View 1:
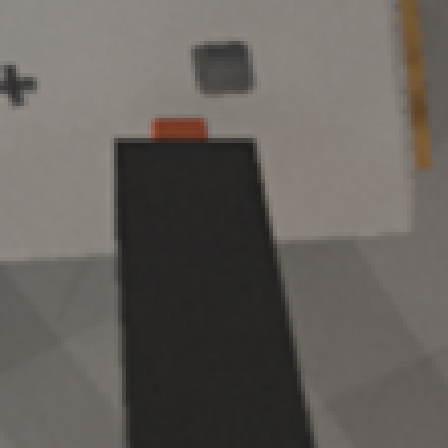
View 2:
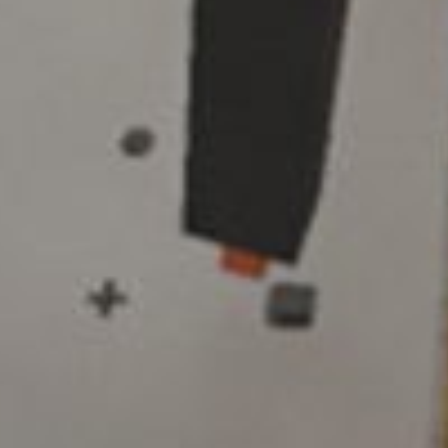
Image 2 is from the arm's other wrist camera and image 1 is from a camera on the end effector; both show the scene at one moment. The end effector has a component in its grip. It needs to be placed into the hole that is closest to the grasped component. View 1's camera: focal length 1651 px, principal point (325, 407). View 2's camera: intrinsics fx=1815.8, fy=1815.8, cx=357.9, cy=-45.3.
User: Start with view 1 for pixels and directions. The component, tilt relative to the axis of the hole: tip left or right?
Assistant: left

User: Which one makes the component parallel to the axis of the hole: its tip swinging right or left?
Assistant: right

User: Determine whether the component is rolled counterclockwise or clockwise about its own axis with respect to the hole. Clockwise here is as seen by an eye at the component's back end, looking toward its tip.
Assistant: clockwise

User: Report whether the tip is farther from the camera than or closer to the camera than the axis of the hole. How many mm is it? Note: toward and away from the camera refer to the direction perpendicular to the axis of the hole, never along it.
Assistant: farther, 1.3 mm

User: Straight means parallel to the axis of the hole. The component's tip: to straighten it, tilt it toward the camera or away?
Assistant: Toward, by 6°.

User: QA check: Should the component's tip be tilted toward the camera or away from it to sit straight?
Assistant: The tip should be tilted 6° toward the camera.
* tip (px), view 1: (178, 140)
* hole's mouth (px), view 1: (223, 68)
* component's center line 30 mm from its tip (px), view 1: (208, 390)
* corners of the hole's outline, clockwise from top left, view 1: (189, 44), (247, 40), (256, 92), (199, 96)
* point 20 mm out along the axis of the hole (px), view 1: (194, 219)
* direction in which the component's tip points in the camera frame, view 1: [-0.13, -0.60, 0.79]
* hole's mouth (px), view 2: (290, 305)
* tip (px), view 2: (247, 257)
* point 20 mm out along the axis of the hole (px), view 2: (260, 179)
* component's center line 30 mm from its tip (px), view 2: (270, 29)
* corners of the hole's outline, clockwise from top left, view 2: (268, 282), (318, 284), (312, 329), (262, 327)
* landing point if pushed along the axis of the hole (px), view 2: (261, 310)
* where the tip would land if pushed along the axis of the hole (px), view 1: (192, 77)
